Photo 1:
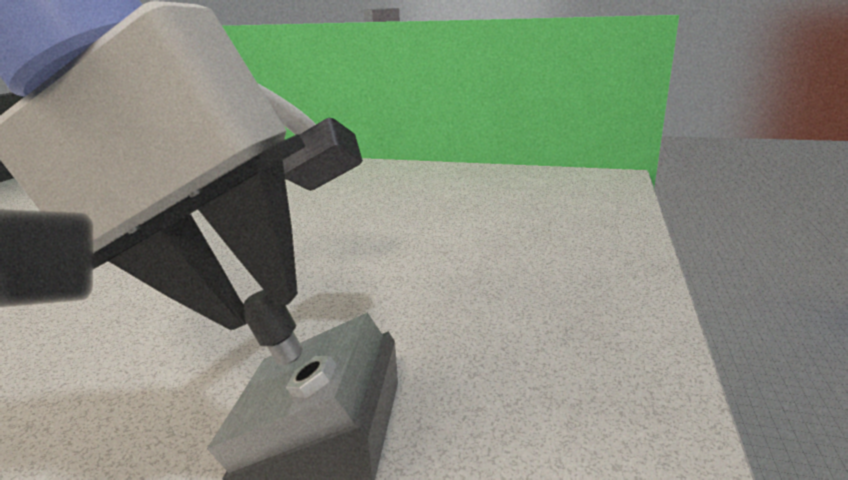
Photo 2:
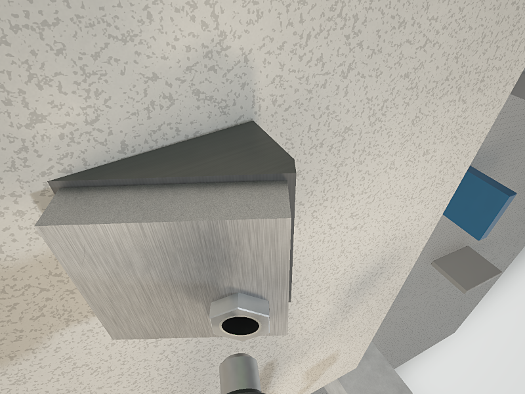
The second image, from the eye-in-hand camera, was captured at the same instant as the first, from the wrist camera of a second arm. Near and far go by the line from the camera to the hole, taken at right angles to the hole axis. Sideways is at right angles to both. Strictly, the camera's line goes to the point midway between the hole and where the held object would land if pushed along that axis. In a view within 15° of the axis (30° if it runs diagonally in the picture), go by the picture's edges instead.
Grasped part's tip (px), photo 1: (291, 358)
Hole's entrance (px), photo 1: (307, 371)
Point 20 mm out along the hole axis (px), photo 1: (283, 339)
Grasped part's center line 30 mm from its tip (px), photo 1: (261, 304)
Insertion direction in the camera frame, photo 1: [0.49, 0.81, 0.32]
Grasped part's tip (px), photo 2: (237, 359)
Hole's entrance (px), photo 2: (240, 326)
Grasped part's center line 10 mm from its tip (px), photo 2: (240, 390)
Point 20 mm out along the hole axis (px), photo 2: (238, 385)
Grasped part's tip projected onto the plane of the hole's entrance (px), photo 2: (238, 330)
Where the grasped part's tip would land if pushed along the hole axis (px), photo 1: (304, 375)

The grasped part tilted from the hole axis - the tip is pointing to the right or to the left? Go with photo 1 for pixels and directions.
Left

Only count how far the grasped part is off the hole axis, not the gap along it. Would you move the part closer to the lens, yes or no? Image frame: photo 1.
No

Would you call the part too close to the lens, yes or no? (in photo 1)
Yes

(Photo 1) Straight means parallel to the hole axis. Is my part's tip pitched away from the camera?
Yes.

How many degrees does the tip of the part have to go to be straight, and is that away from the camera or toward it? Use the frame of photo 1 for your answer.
5°, toward the camera
